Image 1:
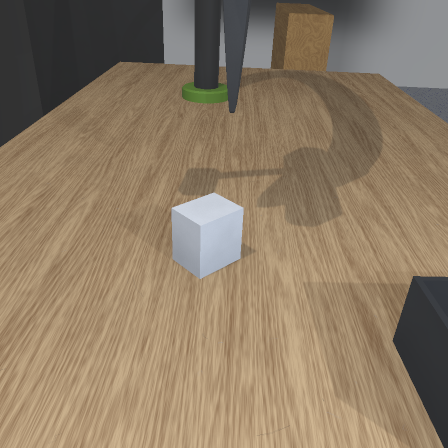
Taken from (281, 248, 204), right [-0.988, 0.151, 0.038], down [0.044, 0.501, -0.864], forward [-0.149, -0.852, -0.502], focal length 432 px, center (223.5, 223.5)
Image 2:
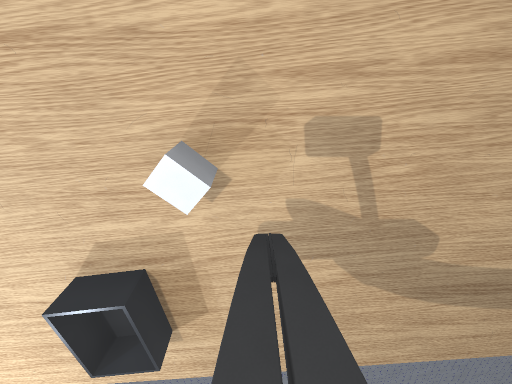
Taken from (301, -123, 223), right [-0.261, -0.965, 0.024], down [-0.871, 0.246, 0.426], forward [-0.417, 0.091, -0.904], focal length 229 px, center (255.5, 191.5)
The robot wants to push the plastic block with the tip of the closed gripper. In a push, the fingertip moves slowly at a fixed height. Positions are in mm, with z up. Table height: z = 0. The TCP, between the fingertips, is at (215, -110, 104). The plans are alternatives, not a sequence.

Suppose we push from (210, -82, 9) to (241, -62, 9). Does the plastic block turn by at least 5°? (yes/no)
yes

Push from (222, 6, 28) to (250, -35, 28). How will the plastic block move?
It slides, and turns clockwise by about 20° (seen from above).

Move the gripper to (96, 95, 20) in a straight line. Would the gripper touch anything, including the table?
Yes

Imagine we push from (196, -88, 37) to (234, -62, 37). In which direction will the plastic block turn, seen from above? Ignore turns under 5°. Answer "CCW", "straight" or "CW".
CCW

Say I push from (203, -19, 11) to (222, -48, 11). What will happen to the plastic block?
It slides, and turns counterclockwise by about 25° (seen from above).

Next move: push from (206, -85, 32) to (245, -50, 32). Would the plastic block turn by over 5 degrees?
Yes.

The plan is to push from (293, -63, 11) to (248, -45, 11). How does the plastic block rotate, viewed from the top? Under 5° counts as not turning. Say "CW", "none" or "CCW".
CCW

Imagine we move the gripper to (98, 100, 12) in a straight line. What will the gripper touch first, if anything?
The tray
